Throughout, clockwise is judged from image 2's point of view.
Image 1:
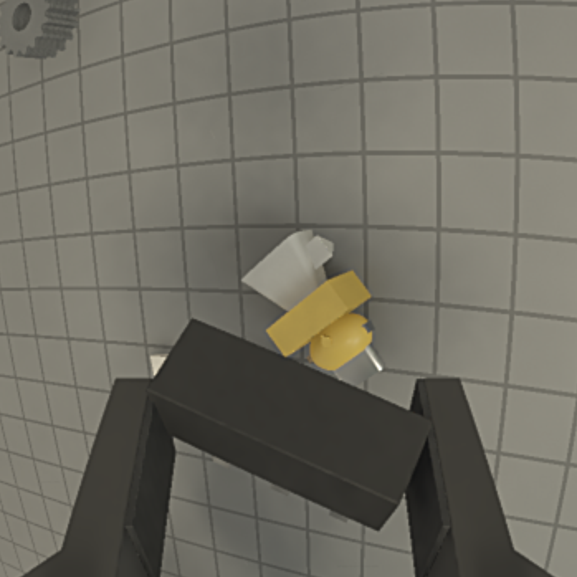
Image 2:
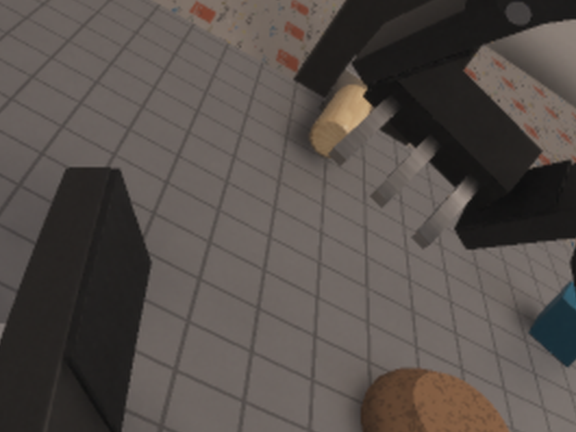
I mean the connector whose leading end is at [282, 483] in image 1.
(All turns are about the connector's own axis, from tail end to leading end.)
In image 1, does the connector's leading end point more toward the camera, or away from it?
away

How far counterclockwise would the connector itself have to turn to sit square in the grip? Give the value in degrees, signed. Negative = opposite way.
-25

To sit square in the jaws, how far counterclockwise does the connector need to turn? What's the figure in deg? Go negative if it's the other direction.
-25

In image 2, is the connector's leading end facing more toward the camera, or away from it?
toward
